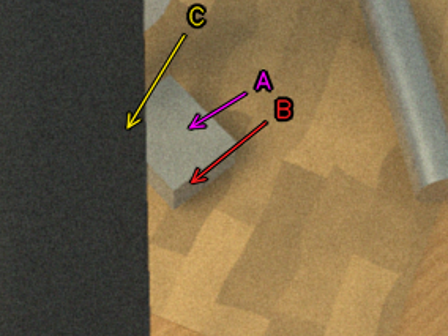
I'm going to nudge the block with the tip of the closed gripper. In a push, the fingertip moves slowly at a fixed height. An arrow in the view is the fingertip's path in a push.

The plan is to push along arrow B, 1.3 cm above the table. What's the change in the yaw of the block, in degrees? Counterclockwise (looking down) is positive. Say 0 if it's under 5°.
-44
